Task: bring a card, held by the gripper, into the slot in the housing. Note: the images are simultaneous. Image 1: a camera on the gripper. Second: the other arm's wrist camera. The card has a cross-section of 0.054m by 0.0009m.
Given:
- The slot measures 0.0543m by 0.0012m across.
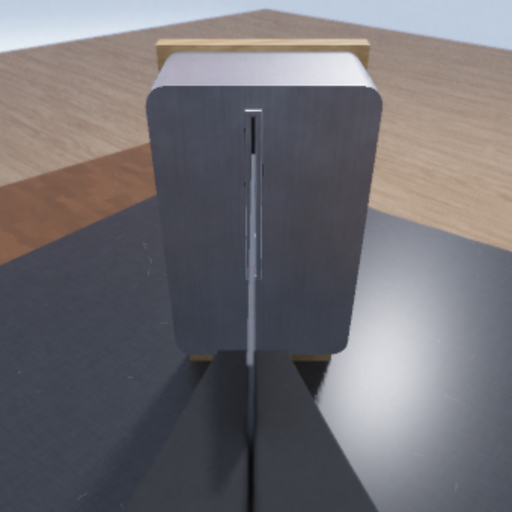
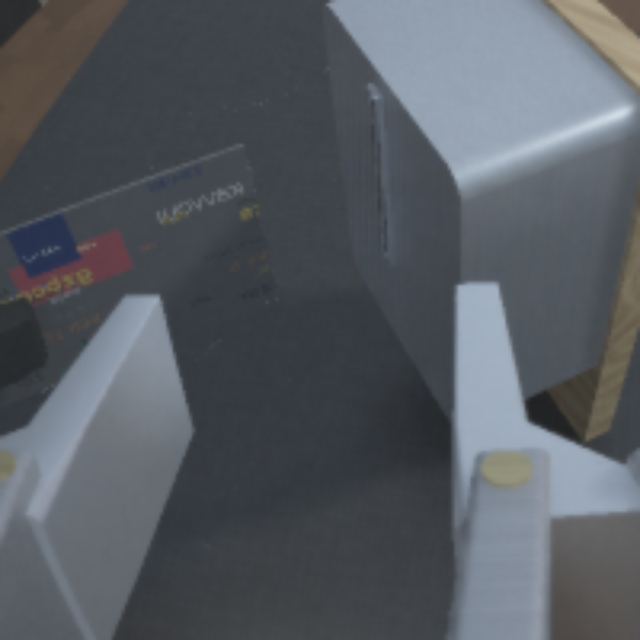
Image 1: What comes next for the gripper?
It's lined up and straight, so slide it straight in.
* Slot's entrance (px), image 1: (253, 204)
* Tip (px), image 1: (253, 248)
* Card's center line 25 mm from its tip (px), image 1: (253, 294)
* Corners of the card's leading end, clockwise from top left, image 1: (251, 159), (255, 159), (255, 319), (252, 319)
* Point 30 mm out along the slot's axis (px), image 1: (253, 248)
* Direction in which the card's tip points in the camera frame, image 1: [0.00, -0.68, 0.73]
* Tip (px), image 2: (262, 228)
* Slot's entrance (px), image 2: (377, 184)
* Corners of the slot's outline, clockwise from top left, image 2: (369, 101), (371, 104), (385, 254), (383, 251)
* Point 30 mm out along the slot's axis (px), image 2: (262, 227)
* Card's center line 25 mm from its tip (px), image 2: (163, 265)
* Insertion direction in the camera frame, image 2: [0.87, -0.34, 0.35]
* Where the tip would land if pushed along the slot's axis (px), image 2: (377, 184)
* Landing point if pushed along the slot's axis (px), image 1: (253, 204)

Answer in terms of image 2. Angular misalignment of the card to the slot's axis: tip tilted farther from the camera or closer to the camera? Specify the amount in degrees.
0 degrees
